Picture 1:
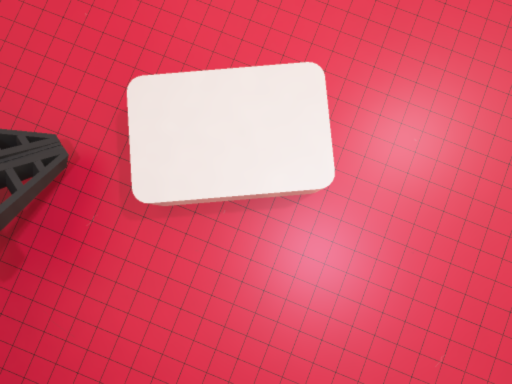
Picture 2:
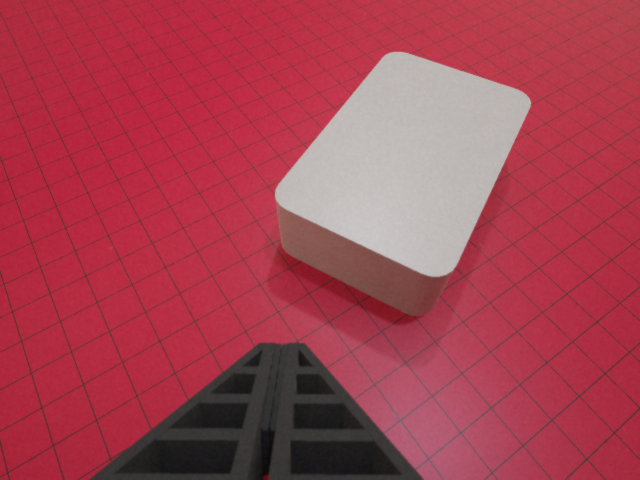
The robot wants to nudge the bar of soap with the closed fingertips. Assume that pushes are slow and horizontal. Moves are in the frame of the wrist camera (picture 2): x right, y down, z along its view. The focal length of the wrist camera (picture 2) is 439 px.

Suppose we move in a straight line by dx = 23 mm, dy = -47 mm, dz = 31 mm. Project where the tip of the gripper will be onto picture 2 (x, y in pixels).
(355, 200)

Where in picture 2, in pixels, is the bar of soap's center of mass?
(406, 169)

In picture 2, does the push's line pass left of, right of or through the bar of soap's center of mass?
Left of it

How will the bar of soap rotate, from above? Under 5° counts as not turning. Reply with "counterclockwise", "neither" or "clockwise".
clockwise

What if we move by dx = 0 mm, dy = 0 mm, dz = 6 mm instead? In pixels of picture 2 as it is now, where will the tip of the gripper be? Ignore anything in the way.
(284, 357)
